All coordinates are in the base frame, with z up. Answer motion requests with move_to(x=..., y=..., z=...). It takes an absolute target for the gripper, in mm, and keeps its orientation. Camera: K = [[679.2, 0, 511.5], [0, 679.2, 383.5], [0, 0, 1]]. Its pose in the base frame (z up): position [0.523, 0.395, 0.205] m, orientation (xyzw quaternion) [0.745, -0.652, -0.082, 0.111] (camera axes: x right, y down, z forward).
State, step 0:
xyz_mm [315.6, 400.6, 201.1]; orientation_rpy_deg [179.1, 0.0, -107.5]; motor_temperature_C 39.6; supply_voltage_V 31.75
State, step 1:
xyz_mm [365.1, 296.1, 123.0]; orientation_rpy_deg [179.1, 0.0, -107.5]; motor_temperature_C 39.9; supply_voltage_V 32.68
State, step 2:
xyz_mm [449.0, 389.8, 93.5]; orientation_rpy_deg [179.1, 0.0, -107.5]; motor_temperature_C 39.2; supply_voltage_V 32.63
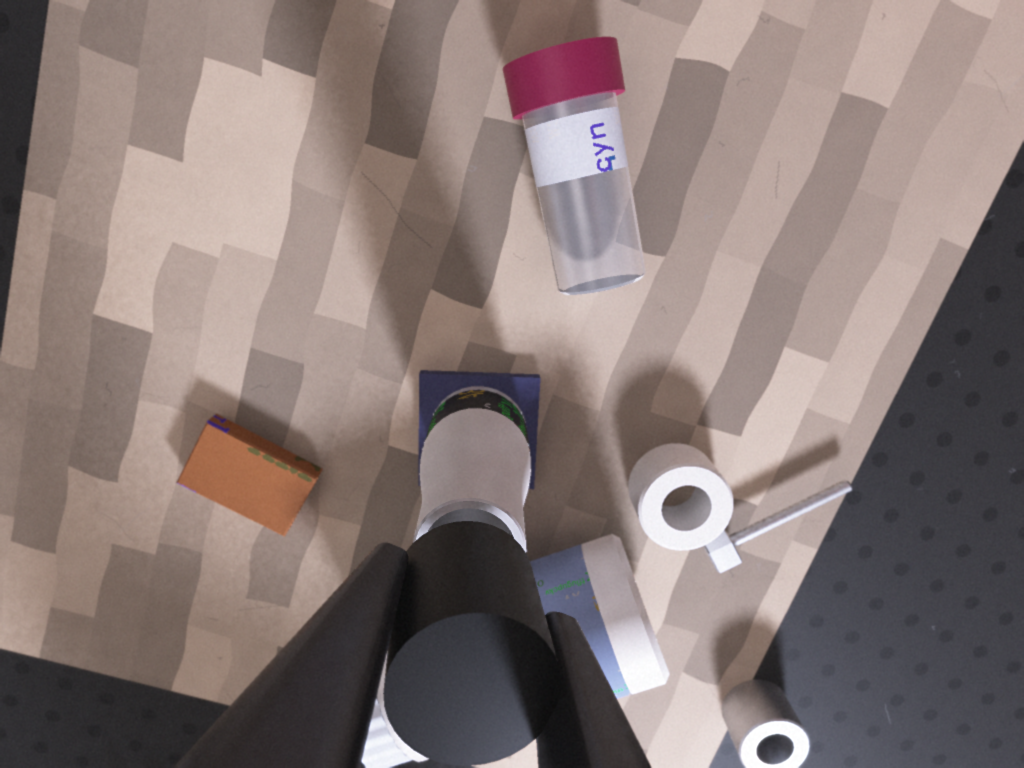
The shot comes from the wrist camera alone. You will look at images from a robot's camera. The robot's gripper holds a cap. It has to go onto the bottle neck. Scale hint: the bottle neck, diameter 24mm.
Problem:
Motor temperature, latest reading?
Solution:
39.2 C
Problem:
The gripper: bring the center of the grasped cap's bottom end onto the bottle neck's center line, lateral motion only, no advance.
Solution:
move_to(x=450.4, y=389.4, z=93.5)
